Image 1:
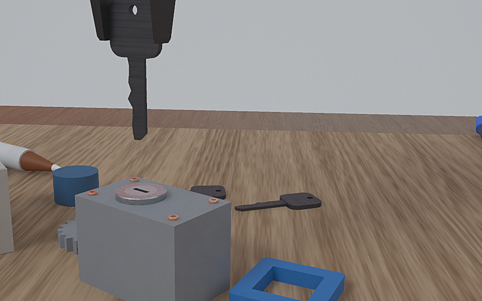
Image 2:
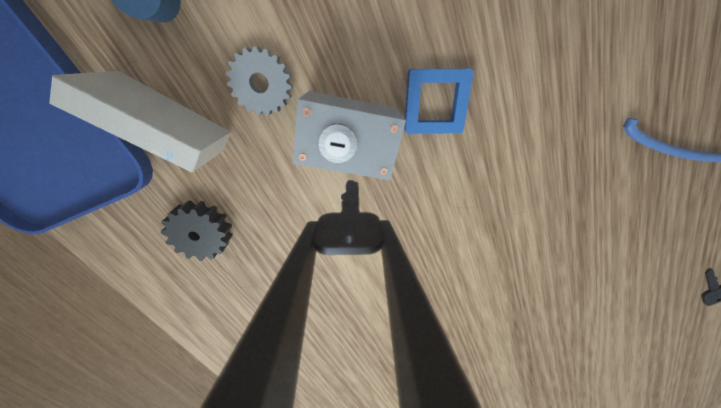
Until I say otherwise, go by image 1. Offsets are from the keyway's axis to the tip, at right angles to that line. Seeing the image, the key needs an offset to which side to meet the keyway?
The right
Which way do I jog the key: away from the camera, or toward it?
away
